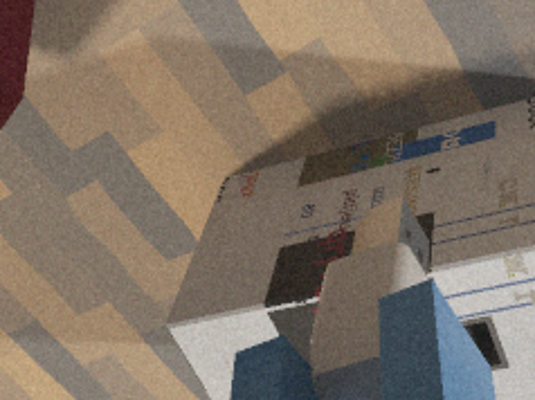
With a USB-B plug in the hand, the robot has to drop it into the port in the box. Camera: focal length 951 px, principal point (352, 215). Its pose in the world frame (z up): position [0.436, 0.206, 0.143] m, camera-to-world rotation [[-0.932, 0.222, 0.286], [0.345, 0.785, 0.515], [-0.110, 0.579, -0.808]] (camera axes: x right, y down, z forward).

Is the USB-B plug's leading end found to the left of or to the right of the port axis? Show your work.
Leading end at (391, 227), port at (467, 347)
Gap along the axis ≈ 1.6 mm
Pushed straight in, it lands at (392, 220)
Its miss has a component of 83.3 px left
Scale that way ≈ 7.23 px/mm
Offset = 83.3 / 7.23 = 11.5 mm
Answer: Left

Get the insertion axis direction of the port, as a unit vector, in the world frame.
[0.00, 0.00, -1.00]

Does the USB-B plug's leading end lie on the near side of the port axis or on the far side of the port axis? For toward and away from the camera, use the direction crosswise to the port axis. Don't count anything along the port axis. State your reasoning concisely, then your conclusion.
Leading end at (391, 227), port at (467, 347)
Gap along the axis ≈ 1.6 mm
Pushed straight in, it lands at (392, 220)
Its miss has a component of 121.1 px to the near side
Scale that way ≈ 5.55 px/mm
Offset = 121.1 / 5.55 = 21.8 mm
Answer: Near side

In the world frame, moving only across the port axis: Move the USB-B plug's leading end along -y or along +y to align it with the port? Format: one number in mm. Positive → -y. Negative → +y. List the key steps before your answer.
Move right ≈ 11.5 mm, along [-0.94, 0.35, 0.00]
Move to the far side ≈ 21.8 mm, along [0.35, 0.94, 0.00]
y: 11.5 × 0.35 + 21.8 × 0.94 = 24.5 mm
Answer: -24.5

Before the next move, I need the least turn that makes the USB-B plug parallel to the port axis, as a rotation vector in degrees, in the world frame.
[0, 0, 0]

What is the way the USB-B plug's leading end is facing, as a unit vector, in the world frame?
[0.00, 0.00, -1.00]
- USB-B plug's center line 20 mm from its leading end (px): (378, 330)
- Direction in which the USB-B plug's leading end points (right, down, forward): [0.11, -0.58, 0.81]
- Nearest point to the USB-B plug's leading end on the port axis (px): (467, 355)
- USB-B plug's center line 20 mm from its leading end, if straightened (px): (378, 330)
